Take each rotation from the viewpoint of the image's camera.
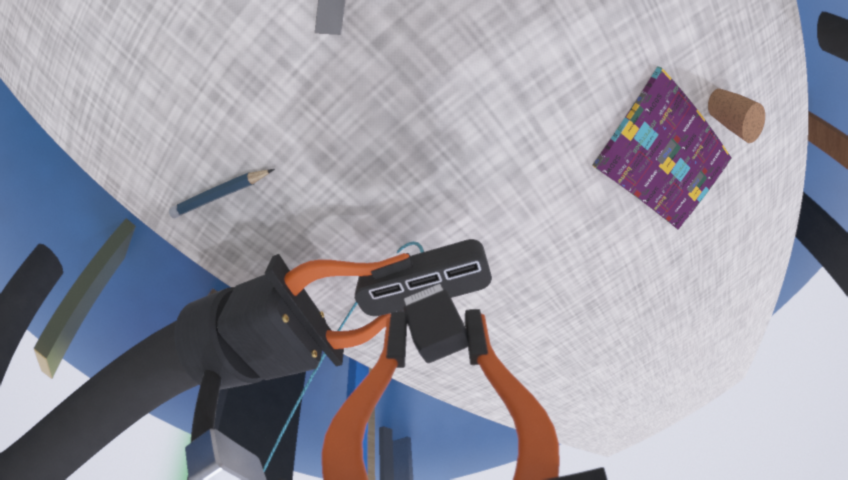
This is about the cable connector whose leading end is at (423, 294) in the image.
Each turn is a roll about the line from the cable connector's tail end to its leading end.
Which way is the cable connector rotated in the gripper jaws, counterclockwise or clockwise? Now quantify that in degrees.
counterclockwise, 16°
